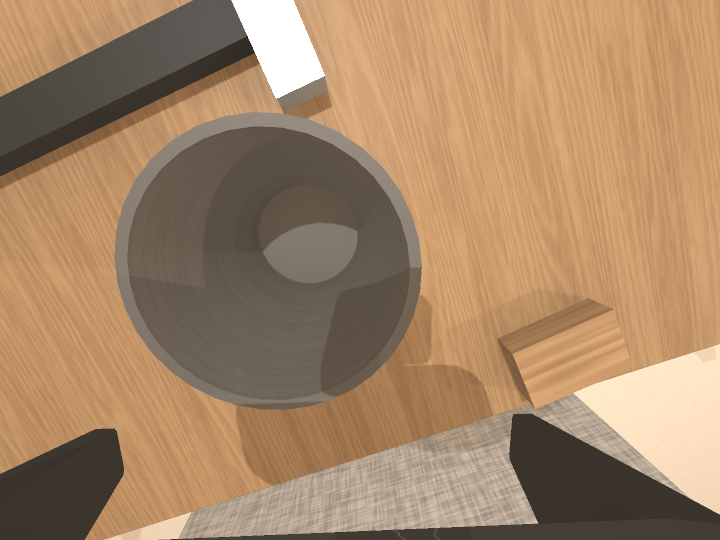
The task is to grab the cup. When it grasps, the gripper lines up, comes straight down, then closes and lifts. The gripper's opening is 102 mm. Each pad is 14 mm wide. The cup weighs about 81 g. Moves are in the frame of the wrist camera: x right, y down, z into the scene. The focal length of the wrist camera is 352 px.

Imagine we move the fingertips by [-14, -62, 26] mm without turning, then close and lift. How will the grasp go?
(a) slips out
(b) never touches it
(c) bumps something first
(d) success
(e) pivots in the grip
d

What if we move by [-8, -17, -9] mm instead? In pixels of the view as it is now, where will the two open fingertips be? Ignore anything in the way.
[60, 395] and [494, 381]

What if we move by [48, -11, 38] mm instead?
[321, 367] and [594, 358]

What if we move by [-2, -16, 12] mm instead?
[142, 376] and [487, 365]

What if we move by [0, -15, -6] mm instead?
[103, 401] and [521, 387]

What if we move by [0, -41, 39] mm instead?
[192, 284] and [465, 277]

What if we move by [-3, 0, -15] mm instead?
[58, 486] and [525, 467]

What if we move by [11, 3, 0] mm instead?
[163, 461] and [552, 446]
